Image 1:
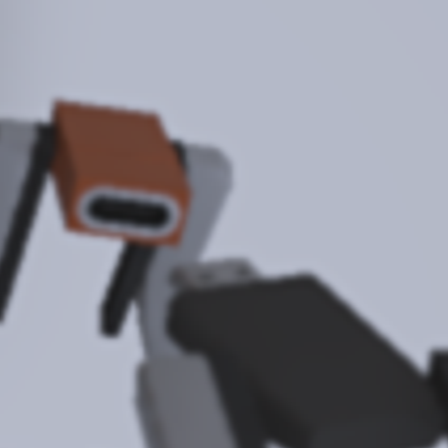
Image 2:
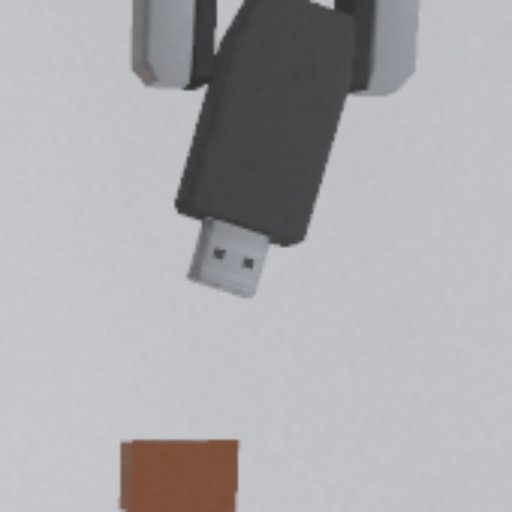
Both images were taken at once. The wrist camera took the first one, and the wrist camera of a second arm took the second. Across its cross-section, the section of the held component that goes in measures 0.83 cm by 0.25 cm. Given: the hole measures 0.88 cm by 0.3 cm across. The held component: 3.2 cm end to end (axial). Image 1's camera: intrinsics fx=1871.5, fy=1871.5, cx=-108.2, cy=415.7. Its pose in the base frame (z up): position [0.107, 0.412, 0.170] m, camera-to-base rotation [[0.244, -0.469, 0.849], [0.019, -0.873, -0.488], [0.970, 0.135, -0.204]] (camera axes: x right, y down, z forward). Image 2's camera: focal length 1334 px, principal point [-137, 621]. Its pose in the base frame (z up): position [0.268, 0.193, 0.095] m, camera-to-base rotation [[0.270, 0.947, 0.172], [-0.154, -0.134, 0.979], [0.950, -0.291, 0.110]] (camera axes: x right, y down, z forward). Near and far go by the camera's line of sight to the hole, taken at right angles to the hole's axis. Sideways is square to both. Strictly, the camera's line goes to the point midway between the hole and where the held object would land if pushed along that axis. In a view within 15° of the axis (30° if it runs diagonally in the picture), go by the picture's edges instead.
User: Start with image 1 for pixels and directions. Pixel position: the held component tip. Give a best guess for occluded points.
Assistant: [207, 271]
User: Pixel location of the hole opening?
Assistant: [128, 212]
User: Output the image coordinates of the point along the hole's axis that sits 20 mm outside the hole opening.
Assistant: [158, 297]
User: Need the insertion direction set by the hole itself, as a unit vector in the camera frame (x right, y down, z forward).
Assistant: [-0.03, -0.49, 0.87]
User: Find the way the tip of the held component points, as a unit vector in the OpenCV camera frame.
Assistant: [-0.29, -0.48, 0.83]
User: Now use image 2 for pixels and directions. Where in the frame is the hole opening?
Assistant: [178, 440]
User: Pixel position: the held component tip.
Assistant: [220, 288]
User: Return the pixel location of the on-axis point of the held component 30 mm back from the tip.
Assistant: [297, 21]
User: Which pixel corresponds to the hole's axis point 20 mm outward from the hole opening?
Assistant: [184, 259]
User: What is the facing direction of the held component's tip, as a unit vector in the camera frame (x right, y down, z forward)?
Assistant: [-0.26, 0.96, 0.11]
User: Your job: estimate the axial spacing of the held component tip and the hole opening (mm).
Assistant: 17.0 mm
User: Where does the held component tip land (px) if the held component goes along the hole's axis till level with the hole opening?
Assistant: [215, 440]
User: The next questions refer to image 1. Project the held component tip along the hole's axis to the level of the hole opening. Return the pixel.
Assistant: [178, 200]
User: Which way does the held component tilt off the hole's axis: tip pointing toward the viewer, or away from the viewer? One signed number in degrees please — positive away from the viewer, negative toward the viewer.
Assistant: -7
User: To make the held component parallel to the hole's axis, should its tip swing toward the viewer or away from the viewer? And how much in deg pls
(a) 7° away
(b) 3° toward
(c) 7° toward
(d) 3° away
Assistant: a
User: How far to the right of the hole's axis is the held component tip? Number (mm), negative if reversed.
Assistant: 5.0
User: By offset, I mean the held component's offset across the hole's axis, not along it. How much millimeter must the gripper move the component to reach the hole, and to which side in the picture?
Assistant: 5.0 mm to the left
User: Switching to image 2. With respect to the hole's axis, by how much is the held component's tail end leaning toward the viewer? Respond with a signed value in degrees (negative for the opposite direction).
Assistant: -5
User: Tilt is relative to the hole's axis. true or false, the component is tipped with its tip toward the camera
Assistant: true
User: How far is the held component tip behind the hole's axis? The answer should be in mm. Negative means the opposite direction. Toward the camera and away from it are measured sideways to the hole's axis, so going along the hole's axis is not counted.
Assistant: 3.1
